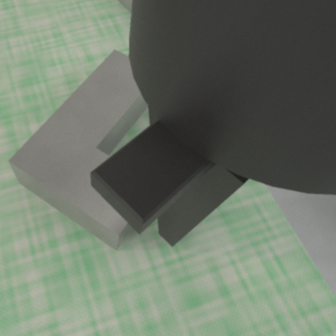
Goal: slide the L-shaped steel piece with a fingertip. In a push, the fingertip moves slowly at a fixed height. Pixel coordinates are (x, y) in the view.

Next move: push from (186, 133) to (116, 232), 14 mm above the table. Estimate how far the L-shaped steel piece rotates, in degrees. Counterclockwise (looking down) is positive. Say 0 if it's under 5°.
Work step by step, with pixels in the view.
In the view, it goes mostly down.
The center of mass is at (94, 144).
The push's line passes right of the center of mass.
Pushing down, right of the center of mass, turns it clockwise.
Answer: -35
